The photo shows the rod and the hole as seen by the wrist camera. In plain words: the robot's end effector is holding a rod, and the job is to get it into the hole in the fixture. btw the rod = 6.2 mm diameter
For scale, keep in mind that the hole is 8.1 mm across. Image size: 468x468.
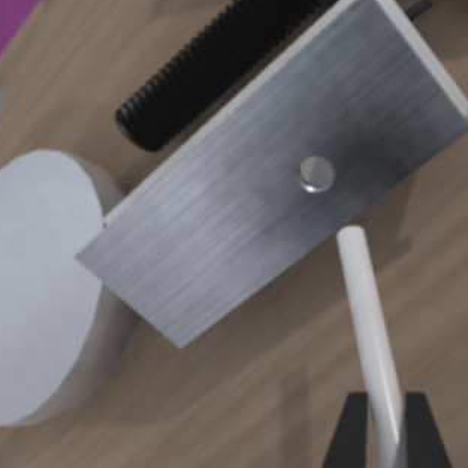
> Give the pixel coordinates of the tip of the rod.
(350, 234)
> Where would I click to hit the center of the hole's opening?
(315, 173)
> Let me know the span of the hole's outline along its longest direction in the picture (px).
34
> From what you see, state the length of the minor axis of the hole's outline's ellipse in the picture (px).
32
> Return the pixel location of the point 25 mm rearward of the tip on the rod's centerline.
(371, 335)
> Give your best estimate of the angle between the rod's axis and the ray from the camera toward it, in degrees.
57
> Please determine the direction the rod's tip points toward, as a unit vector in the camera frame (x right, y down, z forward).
[-0.19, -0.83, 0.52]
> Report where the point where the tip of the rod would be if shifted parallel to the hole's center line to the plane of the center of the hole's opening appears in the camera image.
(353, 215)
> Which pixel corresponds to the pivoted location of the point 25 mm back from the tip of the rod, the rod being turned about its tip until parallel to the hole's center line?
(342, 289)
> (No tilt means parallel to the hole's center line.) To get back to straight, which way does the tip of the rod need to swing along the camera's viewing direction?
Away from the camera
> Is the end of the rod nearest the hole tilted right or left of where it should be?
left
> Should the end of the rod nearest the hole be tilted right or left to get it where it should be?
right
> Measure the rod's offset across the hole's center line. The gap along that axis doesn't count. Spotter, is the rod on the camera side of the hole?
No
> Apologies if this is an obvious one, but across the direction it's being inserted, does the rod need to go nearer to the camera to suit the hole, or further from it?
nearer
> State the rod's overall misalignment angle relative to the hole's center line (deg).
35
